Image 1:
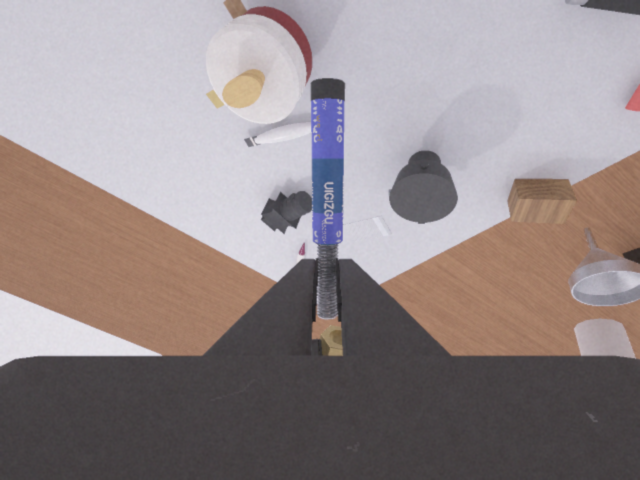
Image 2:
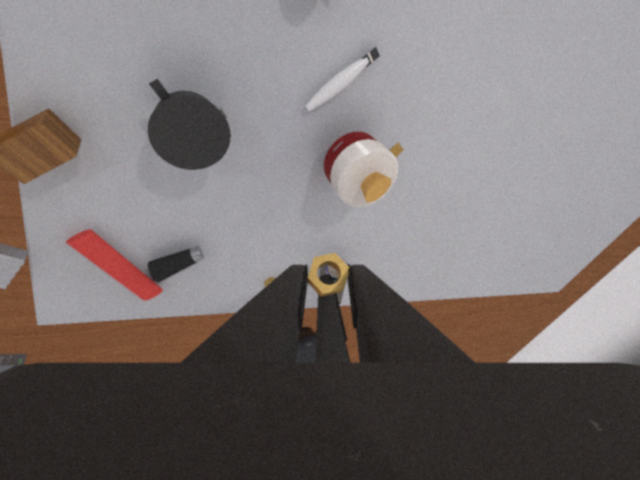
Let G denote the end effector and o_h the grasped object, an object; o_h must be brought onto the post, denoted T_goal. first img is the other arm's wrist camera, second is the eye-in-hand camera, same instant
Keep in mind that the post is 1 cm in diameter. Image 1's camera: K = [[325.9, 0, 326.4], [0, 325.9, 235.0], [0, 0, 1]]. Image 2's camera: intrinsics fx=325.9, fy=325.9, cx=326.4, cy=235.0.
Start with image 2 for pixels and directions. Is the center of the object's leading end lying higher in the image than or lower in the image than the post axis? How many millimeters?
4.5 mm lower
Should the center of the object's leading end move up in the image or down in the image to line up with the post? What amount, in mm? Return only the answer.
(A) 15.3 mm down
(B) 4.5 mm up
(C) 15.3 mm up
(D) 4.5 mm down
B
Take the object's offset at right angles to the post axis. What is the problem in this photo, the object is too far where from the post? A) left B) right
A
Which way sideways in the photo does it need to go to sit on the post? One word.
right
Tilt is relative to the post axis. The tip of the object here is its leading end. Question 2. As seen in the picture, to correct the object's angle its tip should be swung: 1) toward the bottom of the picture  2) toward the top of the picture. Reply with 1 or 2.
2
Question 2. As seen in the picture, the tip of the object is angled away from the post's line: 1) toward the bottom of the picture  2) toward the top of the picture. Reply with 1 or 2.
1
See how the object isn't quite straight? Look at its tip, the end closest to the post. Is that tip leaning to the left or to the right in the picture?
Left
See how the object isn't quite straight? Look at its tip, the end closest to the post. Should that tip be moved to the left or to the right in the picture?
Right
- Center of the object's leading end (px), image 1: (340, 337)
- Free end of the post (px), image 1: (327, 314)
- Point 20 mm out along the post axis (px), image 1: (327, 353)
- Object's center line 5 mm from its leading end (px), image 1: (337, 345)
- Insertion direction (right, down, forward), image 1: [0.00, -0.97, -0.23]
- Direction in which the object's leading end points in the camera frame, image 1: [0.21, -0.91, -0.37]
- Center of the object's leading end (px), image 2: (326, 276)
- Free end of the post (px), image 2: (337, 267)
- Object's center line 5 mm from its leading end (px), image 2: (327, 274)
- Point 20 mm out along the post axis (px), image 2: (337, 266)
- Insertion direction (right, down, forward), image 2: [0.03, 0.13, 0.99]
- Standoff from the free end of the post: 9.7 mm
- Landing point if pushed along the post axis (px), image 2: (327, 276)
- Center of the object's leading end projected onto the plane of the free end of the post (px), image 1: (340, 318)
